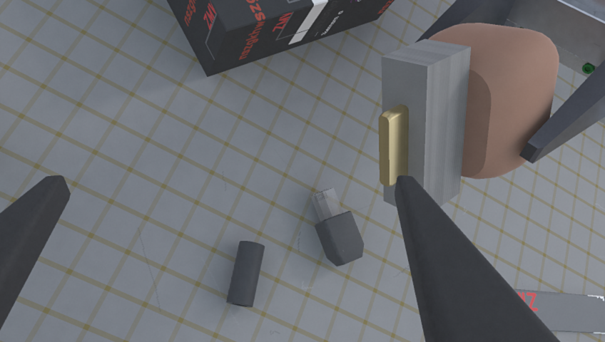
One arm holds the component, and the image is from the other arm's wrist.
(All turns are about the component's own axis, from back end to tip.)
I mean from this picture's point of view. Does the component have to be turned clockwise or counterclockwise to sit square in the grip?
Clockwise
